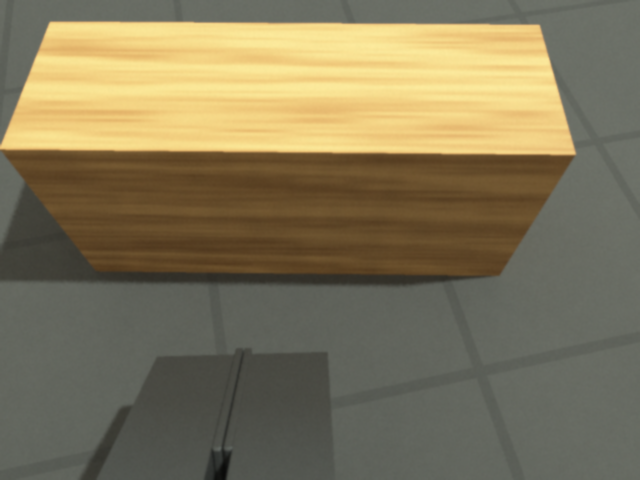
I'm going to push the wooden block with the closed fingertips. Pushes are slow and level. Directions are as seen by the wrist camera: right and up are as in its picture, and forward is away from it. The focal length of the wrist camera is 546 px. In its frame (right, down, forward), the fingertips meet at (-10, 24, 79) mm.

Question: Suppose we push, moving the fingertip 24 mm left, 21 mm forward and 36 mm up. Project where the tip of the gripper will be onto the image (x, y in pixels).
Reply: (134, 170)

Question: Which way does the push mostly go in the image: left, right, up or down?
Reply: up

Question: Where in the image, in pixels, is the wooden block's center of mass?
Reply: (295, 160)

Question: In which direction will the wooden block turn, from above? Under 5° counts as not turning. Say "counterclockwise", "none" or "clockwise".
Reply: clockwise
